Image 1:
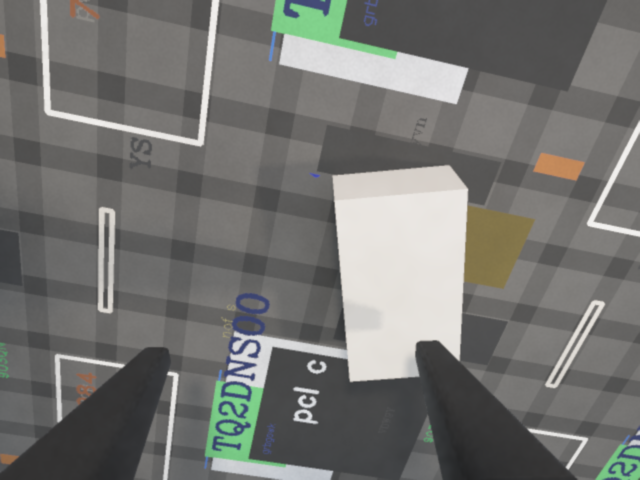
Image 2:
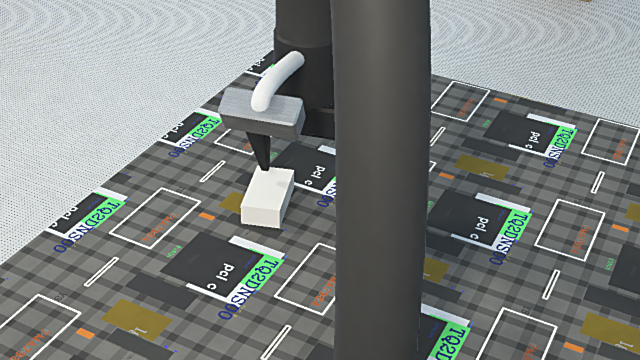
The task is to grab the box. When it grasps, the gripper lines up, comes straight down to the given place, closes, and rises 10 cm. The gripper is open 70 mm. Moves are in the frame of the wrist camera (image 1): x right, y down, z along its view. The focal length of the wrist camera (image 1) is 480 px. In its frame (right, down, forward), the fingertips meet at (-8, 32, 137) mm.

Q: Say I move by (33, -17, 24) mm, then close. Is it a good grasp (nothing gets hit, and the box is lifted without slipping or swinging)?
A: Yes
